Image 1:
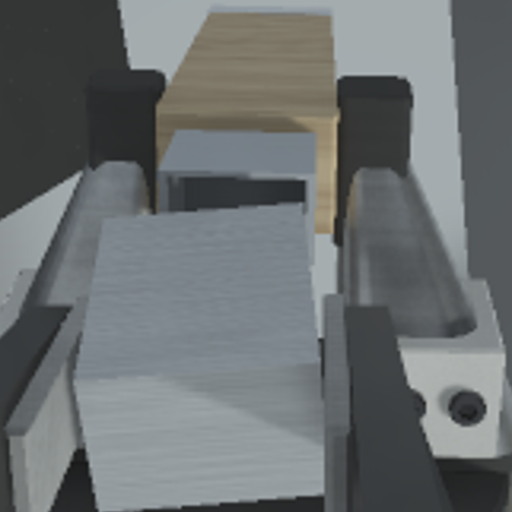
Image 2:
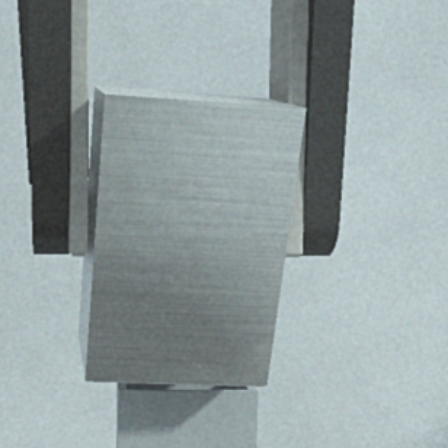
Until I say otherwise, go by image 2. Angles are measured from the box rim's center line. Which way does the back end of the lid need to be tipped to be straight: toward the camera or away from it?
The back end needs to be tipped away from the camera.
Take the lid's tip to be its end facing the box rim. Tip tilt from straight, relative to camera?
9.1° away from the camera.
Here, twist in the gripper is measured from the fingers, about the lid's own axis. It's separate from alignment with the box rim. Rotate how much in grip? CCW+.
-3.2°
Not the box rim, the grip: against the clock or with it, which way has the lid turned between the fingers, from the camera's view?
against
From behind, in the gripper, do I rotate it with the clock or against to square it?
with
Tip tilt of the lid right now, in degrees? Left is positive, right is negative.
+4.5°
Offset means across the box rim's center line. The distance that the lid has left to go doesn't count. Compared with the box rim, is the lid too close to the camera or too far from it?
Too close
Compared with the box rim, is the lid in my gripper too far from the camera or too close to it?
It's too close to the camera.
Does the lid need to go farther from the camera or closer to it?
Farther from the camera, by 4.9 mm.
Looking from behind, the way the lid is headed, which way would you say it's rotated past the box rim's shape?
Counterclockwise.
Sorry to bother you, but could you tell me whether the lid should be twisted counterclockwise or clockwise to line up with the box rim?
Clockwise
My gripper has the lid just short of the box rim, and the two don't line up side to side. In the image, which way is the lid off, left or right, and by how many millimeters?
Left, 2.2 mm
